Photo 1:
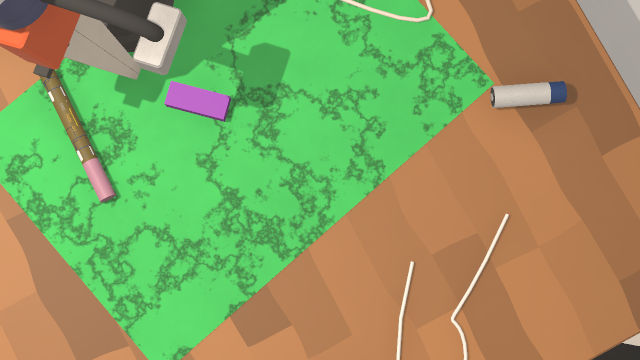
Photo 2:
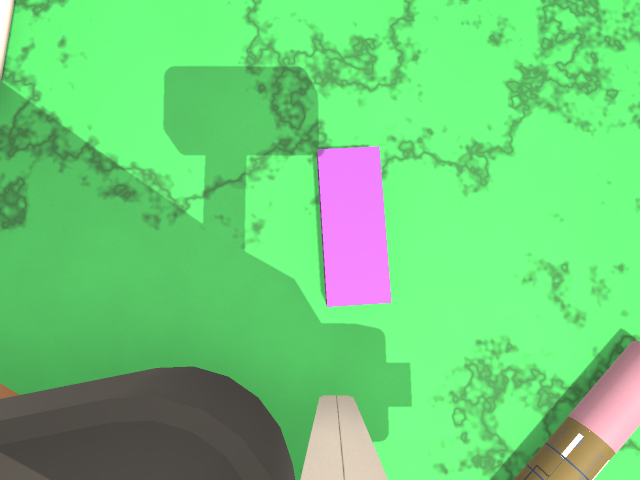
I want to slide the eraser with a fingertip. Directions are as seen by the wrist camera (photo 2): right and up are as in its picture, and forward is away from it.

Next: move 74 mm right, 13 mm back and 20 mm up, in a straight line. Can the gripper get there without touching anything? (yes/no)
yes

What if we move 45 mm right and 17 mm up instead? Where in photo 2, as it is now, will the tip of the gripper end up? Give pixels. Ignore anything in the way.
[458, 355]

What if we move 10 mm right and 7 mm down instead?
[362, 420]

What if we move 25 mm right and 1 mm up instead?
[402, 400]

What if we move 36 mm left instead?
[239, 402]
